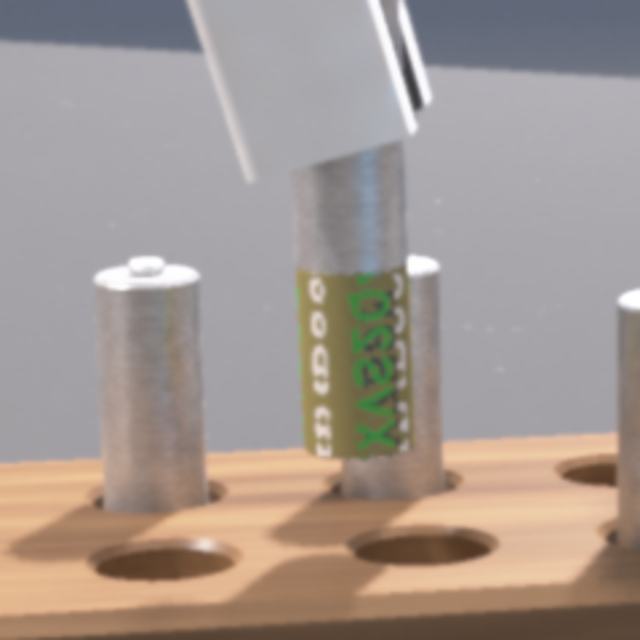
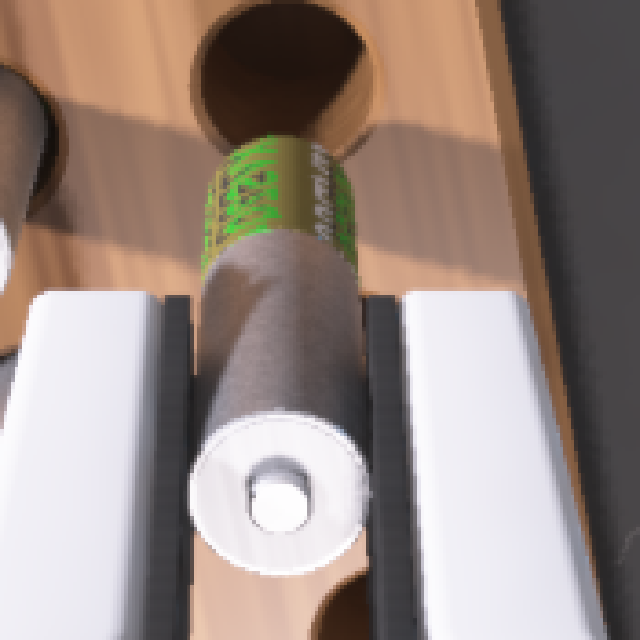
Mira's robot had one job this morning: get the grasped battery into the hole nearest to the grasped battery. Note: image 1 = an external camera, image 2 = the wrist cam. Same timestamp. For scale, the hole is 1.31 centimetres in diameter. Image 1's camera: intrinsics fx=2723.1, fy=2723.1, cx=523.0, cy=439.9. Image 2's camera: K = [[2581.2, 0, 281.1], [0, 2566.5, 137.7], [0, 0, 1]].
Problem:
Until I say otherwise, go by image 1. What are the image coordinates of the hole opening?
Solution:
(422, 544)

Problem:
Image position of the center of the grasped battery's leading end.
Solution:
(359, 448)

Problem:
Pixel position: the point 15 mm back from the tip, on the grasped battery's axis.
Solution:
(353, 291)

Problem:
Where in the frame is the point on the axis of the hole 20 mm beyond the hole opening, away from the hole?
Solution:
(418, 336)

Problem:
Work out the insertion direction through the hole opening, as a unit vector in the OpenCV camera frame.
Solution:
[0.01, 0.97, 0.24]

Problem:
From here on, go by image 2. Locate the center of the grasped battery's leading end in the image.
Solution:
(280, 202)

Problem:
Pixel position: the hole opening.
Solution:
(287, 86)

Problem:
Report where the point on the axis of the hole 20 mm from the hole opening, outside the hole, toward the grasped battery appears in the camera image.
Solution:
(288, 181)

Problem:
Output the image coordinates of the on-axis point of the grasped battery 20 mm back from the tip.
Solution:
(280, 318)

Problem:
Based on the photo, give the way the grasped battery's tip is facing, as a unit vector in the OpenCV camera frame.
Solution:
[0.00, -0.35, 0.94]

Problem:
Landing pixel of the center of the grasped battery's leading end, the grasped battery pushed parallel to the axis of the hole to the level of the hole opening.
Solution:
(280, 157)

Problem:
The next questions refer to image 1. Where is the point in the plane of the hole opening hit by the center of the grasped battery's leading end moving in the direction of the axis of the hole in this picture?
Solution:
(362, 543)

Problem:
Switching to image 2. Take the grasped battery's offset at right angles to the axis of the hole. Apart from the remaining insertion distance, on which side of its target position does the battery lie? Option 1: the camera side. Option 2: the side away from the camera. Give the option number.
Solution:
2

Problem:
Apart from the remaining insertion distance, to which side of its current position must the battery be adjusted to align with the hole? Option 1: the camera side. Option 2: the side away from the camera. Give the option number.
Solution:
1

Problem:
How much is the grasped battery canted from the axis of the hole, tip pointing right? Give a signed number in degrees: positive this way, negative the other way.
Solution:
0

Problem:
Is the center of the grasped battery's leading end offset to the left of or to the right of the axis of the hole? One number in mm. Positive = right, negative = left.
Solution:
-0.6

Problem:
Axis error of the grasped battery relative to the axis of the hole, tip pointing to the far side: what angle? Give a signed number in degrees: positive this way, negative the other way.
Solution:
-1
